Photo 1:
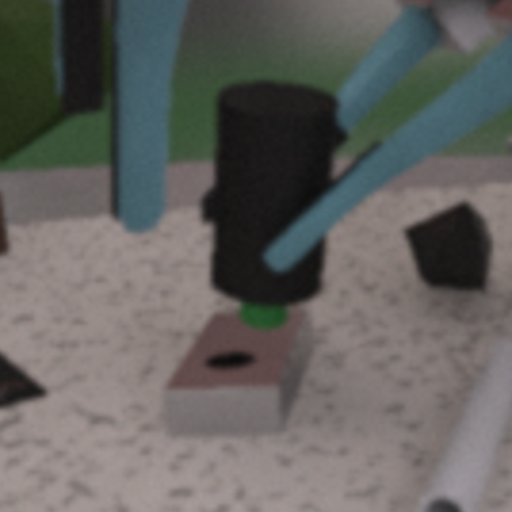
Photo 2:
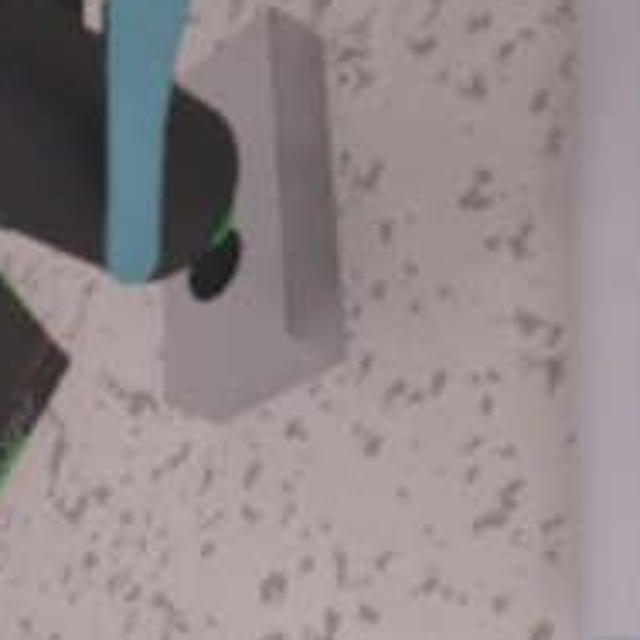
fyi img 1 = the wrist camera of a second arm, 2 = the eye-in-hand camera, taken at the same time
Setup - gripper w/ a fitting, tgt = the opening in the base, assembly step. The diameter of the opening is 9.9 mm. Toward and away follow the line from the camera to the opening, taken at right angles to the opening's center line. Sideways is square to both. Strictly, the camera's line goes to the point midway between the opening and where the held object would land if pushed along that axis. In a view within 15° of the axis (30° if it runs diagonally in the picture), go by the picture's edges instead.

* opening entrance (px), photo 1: (230, 360)
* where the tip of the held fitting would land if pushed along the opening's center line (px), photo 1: (267, 360)
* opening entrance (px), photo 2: (214, 263)
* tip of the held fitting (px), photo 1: (263, 318)
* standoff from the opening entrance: 8 mm
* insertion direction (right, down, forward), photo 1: [0.13, 0.93, 0.35]
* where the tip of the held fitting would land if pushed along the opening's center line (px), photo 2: (256, 239)
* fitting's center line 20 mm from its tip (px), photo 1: (270, 220)
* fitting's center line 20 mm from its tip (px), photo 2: (86, 150)
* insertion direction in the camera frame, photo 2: [0.79, 0.26, 0.55]

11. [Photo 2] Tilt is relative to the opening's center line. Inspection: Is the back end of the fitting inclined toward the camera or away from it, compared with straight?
The back end is inclined 13° toward the camera.

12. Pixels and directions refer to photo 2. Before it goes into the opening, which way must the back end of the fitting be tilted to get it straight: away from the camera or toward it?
The back end must be tilted 13° away from the camera.
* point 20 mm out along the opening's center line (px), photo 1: (219, 259)

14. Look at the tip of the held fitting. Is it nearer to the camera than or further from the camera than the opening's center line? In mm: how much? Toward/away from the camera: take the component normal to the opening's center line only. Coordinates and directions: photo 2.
nearer, 6 mm
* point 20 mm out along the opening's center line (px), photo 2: (82, 203)
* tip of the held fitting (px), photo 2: (204, 214)

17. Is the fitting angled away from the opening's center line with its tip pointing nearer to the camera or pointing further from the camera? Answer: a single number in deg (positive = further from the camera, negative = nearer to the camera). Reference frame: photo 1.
10

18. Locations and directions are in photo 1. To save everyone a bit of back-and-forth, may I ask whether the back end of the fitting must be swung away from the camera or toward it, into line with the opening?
Away
